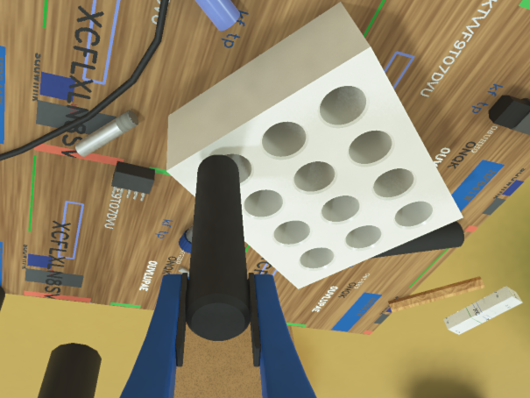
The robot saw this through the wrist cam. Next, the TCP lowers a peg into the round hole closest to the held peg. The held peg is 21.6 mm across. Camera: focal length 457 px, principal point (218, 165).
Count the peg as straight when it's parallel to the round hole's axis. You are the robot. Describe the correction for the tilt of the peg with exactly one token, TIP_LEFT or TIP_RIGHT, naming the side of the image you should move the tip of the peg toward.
TIP_LEFT
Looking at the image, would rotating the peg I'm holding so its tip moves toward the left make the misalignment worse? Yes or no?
No
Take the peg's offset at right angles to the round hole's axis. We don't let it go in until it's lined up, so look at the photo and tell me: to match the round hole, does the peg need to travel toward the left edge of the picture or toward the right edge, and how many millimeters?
Toward the right edge, 6.8 mm
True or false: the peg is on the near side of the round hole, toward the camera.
True
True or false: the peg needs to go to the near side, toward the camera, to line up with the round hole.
False
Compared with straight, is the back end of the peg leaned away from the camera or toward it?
Toward the camera
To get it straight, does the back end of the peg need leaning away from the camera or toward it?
Away from the camera
